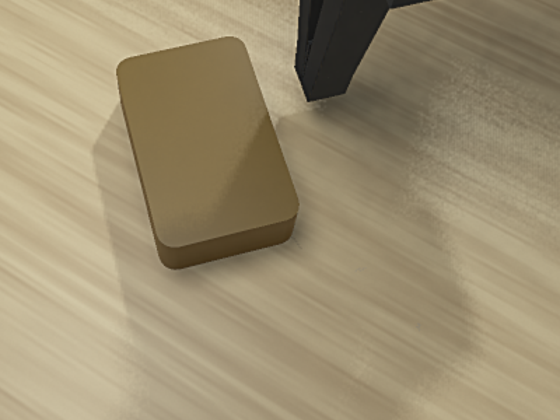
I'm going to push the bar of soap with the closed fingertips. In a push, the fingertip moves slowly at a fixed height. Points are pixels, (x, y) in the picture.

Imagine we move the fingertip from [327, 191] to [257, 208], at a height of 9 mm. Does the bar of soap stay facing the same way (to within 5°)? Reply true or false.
false
